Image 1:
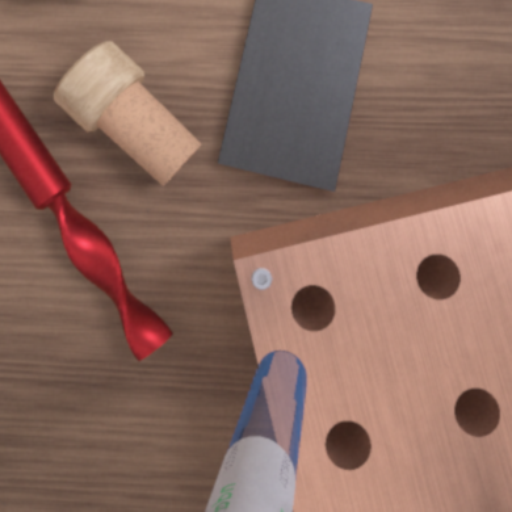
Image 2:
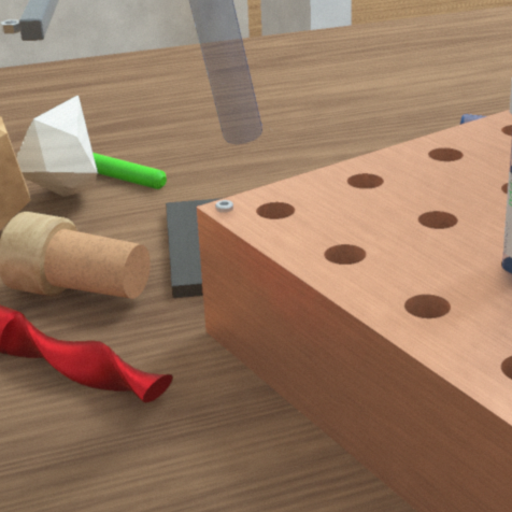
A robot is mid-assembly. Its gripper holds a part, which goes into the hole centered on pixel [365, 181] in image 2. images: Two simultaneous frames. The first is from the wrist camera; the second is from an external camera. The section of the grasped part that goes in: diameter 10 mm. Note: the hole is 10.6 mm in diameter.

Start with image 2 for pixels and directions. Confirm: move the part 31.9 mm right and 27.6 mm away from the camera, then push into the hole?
Not yet. Swing the part's back end 10 degrees right and 3 degrees away from the camera, pivoting on its tip. Then make that move, and slide it straight in.

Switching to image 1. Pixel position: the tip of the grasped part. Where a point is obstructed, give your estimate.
[282, 375]

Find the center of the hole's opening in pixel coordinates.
[438, 276]

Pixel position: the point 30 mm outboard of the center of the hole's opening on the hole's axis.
[489, 307]

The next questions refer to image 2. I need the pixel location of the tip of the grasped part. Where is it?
[243, 136]

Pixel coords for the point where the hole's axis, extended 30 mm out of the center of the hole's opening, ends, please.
[366, 80]

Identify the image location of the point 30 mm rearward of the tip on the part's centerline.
[216, 21]

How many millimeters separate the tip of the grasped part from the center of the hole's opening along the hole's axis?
25.7 mm

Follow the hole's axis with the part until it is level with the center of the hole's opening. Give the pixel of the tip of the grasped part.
[248, 228]

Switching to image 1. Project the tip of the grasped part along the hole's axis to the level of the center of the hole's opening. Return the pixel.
[271, 337]
